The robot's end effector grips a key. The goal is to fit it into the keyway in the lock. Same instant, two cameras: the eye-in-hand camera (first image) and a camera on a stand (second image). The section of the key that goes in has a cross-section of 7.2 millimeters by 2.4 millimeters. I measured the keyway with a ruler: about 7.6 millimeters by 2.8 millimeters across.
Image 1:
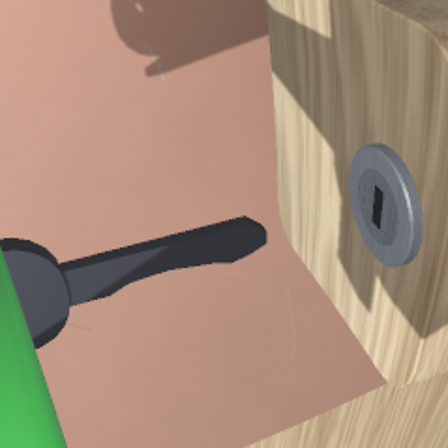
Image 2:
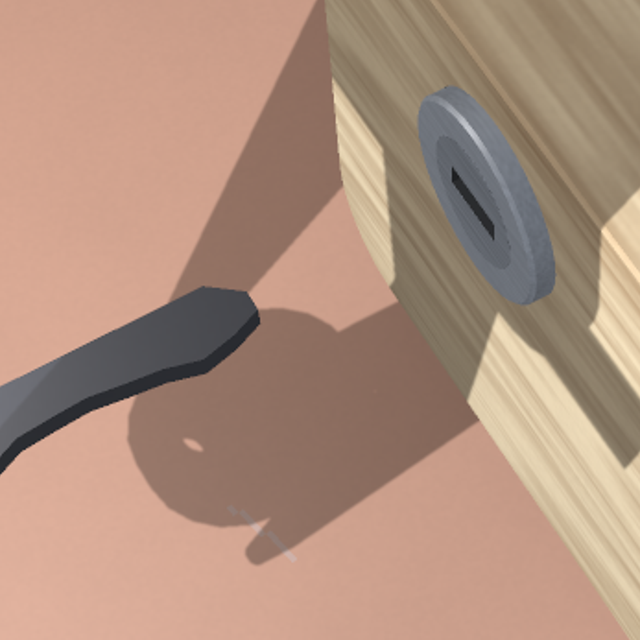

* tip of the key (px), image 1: [264, 233]
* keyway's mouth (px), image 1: [377, 207]
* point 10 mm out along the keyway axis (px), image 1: [329, 221]
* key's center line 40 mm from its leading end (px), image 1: [25, 295]
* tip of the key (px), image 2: [253, 307]
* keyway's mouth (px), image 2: [472, 202]
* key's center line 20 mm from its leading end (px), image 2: [47, 410]
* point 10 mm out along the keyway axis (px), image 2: [375, 250]
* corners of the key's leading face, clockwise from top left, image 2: [246, 291], [258, 309], [260, 323], [249, 306]
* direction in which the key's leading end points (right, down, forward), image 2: [0.86, -0.44, 0.27]
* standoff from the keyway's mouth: 21.9 mm
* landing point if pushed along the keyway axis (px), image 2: [469, 202]
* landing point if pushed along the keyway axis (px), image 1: [375, 202]
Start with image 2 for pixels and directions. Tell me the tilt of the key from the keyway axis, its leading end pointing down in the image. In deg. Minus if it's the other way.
-1
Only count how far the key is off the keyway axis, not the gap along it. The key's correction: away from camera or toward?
Toward the camera.
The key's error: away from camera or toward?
Away from the camera.
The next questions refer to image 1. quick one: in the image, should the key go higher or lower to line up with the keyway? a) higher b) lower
b
